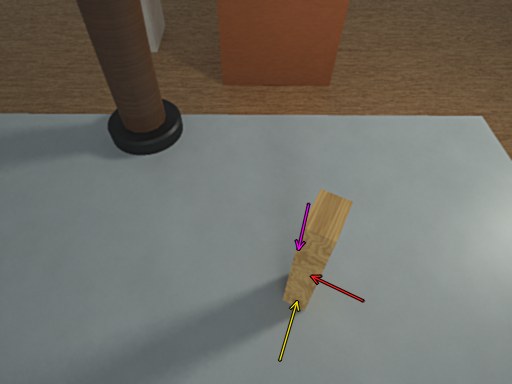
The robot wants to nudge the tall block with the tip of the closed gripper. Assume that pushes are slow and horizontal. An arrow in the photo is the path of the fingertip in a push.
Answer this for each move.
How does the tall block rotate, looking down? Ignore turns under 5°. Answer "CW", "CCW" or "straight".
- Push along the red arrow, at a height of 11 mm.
CCW
